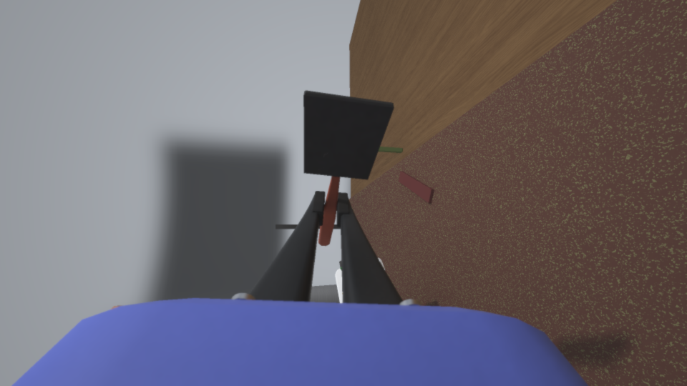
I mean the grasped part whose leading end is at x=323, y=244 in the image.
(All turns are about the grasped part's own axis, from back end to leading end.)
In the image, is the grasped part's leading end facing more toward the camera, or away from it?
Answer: away
